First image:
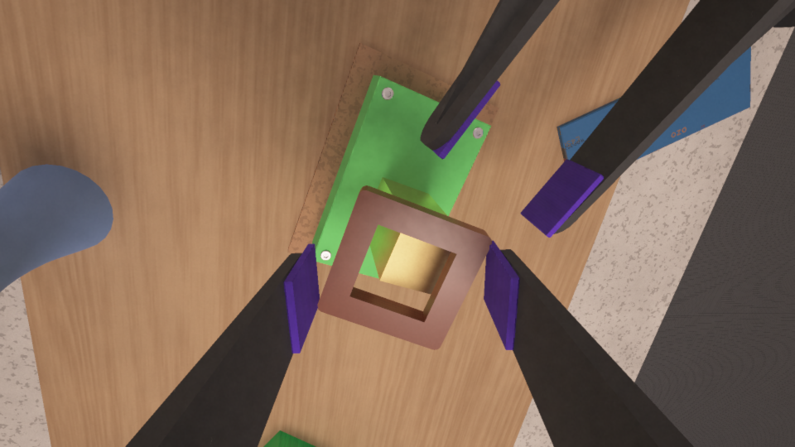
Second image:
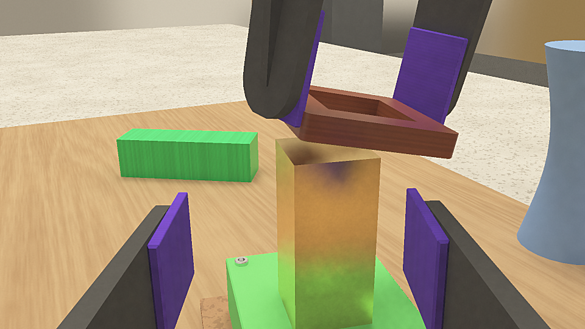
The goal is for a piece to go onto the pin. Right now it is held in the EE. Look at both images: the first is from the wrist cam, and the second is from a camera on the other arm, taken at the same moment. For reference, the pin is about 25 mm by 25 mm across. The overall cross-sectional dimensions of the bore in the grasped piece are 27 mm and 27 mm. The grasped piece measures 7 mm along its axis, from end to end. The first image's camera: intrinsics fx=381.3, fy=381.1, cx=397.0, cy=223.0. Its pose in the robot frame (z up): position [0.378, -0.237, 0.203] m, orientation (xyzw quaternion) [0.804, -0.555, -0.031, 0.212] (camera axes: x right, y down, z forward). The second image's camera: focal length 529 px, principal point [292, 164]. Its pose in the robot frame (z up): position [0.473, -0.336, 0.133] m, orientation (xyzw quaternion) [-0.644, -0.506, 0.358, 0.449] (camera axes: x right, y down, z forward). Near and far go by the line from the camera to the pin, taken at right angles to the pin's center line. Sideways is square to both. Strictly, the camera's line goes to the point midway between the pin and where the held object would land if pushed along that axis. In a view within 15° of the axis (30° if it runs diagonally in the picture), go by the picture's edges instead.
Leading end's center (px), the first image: [402, 266]
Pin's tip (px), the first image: [424, 260]
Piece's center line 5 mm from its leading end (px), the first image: [402, 272]
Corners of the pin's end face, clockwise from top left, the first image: [406, 219], [468, 240], [439, 296], [379, 280]
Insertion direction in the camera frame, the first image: [-0.18, -0.38, 0.91]
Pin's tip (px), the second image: [325, 147]
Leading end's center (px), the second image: [351, 127]
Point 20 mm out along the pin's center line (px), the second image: [326, 80]
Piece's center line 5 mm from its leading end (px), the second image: [354, 111]
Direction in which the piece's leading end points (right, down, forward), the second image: [-0.19, 0.94, 0.30]
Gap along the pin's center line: 4.9 mm
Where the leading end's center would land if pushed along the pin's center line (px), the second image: [350, 143]
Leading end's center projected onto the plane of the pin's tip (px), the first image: [399, 259]

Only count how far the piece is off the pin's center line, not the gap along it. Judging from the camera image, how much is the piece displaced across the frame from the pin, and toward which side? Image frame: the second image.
7.5 mm toward the right

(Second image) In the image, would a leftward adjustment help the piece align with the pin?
Yes

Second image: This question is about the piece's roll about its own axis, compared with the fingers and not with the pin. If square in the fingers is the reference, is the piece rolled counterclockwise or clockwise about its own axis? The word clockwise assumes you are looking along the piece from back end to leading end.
Clockwise

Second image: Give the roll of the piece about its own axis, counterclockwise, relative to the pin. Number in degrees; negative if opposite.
1

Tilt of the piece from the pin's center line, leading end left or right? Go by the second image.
Left

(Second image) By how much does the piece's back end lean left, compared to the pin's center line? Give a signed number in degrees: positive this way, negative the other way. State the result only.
-11

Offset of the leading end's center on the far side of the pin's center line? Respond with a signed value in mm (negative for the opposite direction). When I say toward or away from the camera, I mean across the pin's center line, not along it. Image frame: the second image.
5.2

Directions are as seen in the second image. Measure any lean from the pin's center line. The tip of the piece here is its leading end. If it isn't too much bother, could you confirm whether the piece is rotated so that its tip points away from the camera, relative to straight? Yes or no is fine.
No

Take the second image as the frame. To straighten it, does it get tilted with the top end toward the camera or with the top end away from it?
Top toward
